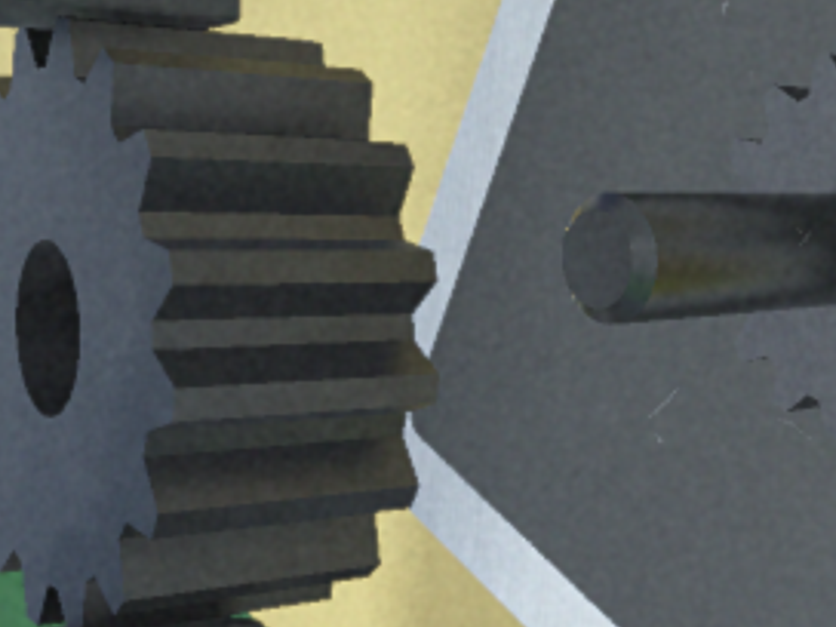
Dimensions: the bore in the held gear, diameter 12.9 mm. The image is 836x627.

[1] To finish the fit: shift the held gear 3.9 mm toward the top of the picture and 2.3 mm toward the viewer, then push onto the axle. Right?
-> Not yet. Tilt the held gear's rear end 2.1 degrees toward the bottom of the picture and 8.6 degrees toward the viewer, pivoting on its leading end. Then make that move, and guide it straight on.

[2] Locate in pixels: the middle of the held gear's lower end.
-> (294, 321)

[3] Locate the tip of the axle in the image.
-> (596, 259)

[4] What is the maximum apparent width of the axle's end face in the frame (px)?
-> 99

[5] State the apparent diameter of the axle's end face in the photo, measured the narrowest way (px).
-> 69

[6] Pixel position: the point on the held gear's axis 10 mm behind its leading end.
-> (167, 325)

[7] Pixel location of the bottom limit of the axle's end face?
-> (599, 308)

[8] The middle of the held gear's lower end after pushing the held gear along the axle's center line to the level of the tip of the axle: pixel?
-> (581, 301)

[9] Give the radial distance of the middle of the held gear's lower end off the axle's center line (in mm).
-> 4.5
